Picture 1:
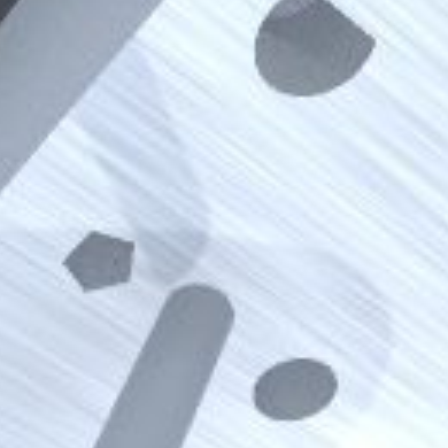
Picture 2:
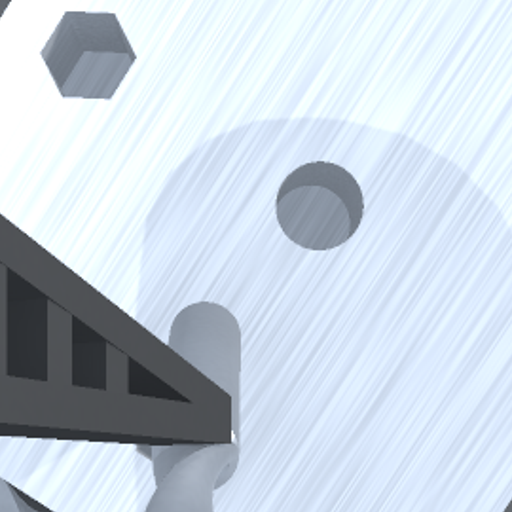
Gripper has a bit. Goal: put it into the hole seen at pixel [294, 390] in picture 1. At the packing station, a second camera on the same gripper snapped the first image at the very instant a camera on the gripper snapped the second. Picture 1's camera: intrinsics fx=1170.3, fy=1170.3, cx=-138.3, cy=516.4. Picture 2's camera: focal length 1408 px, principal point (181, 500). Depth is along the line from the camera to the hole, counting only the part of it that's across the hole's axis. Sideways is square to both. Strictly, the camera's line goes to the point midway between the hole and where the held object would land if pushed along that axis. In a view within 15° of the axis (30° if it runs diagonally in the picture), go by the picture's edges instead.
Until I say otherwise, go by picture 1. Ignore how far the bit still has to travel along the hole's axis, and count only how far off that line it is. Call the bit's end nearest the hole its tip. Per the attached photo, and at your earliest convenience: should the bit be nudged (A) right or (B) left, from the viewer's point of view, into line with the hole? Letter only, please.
A

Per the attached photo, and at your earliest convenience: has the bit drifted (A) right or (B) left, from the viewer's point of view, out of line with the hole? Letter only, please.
B

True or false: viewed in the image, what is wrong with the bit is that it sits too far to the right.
False

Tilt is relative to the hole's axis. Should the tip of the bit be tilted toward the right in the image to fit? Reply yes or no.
no

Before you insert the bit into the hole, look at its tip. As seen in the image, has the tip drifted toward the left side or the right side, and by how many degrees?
The right side, 18.5 degrees

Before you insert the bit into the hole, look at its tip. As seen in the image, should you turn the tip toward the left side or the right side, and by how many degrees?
The left side, 18.5 degrees

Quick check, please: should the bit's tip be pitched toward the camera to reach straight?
Yes

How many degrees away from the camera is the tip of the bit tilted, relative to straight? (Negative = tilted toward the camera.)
8.7°

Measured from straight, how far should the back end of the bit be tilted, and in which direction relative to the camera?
8.7°, away from the camera

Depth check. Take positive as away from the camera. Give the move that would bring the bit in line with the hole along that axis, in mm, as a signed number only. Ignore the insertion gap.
+16

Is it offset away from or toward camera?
Toward

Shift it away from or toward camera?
Away
